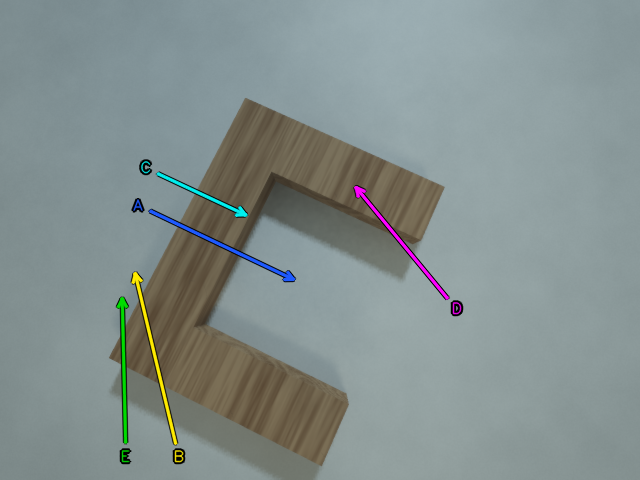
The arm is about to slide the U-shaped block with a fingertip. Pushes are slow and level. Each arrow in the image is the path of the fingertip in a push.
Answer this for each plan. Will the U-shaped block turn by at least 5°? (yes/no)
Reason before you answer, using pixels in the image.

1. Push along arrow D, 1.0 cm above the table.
Center of mass: [263, 261]
Path: [447, 298] to [356, 187]
Looking along the push, its line passes 5.9 cm right of the center of mass.
Pushing on the right turns it counterclockwise.
Answer: yes
